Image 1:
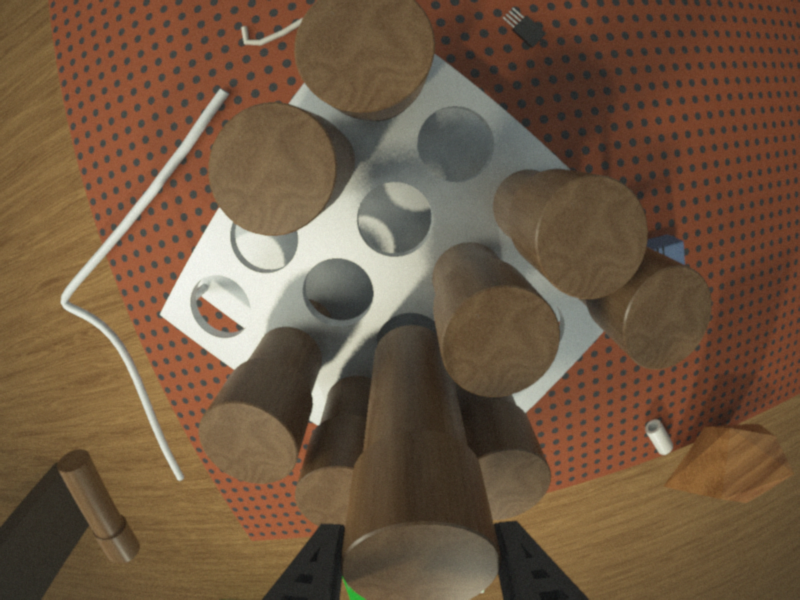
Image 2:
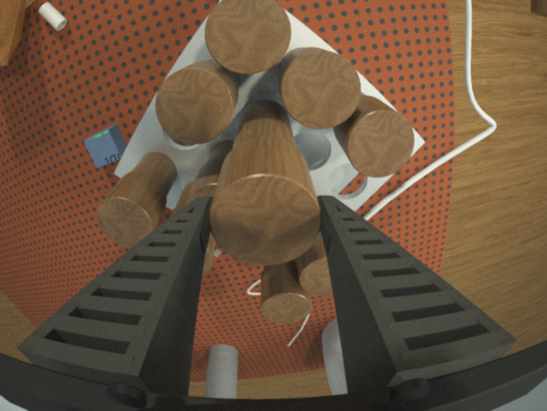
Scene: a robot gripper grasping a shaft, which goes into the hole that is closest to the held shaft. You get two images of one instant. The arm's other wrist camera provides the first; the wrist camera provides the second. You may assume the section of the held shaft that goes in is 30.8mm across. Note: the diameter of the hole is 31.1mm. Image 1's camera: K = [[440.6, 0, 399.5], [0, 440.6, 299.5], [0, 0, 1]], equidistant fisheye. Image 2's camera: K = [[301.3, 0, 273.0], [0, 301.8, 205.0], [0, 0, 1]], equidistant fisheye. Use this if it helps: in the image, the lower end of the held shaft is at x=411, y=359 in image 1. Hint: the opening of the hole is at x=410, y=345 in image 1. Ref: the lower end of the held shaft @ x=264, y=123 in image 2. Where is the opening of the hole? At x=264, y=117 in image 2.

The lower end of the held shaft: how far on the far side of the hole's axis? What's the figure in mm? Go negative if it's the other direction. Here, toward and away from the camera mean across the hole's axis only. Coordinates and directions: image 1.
0
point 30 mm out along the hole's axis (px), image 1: x=412, y=378
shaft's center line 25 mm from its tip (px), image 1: x=412, y=389
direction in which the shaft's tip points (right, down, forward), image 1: [0.00, -0.33, 0.94]
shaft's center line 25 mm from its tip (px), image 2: x=264, y=136
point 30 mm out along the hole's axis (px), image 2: x=264, y=131
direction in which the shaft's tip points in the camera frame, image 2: [-0.03, -0.54, 0.84]
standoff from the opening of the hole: 14 mm
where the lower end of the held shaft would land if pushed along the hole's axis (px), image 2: x=264, y=117
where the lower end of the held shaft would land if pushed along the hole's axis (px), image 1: x=410, y=345
